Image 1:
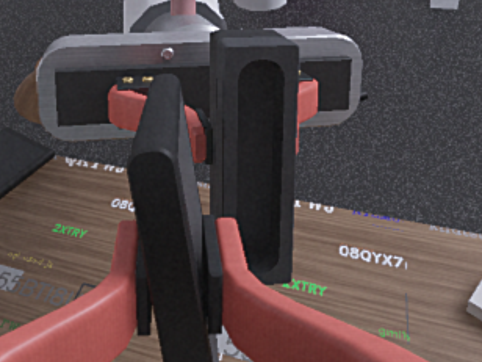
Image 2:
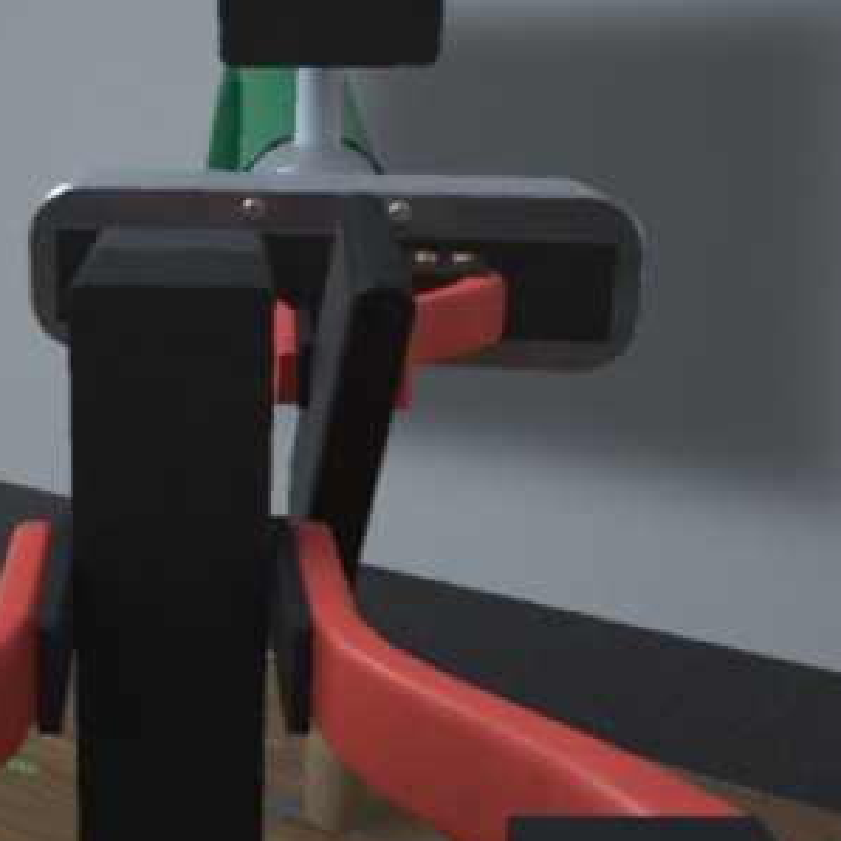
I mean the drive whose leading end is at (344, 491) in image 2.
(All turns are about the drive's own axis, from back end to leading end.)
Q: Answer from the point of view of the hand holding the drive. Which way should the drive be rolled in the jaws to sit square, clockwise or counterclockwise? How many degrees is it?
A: Clockwise, 9 degrees
